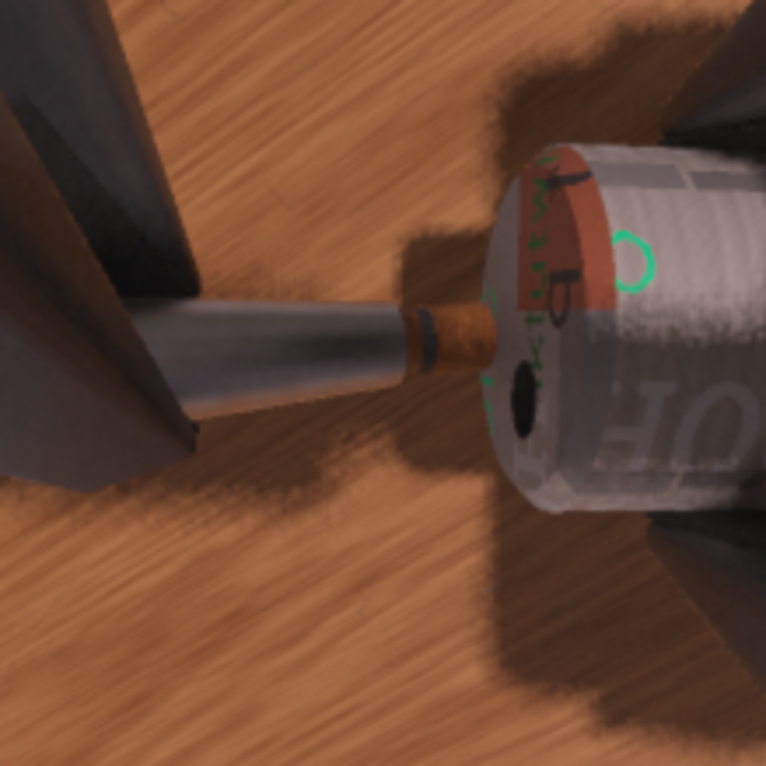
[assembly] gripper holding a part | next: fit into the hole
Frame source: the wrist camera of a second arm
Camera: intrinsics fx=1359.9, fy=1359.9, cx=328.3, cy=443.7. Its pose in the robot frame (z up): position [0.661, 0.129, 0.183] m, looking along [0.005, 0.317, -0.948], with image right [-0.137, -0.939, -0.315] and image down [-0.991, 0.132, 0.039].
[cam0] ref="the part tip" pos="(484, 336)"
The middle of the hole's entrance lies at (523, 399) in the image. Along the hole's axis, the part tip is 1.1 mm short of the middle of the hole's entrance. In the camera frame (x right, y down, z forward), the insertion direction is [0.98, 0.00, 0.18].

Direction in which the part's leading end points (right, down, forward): [0.96, -0.09, 0.25]
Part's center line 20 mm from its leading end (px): (285, 351)
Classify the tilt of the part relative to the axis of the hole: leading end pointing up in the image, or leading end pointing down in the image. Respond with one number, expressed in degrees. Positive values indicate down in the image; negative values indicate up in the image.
-5
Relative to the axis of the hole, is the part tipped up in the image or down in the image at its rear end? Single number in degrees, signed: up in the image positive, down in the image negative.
-5
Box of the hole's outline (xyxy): [511, 361, 536, 438]
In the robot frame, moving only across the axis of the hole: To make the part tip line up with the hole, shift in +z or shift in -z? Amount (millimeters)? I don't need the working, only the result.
+z, 7.7 mm
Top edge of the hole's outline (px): (524, 361)
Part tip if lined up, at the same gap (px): (512, 399)
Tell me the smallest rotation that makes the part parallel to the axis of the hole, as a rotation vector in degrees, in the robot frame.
[-4, 3, -4]
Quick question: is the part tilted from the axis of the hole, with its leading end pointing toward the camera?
No
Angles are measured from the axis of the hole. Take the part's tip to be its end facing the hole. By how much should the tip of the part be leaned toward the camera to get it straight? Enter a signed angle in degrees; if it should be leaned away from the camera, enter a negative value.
4°
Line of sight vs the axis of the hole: 71 degrees
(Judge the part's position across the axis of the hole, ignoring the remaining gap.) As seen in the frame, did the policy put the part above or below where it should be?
Above
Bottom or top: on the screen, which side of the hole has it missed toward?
top
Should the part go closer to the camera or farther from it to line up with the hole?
Closer
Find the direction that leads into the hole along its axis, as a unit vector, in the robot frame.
[-0.13, -0.87, -0.48]
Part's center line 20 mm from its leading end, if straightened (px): (281, 334)
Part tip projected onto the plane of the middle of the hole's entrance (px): (495, 336)
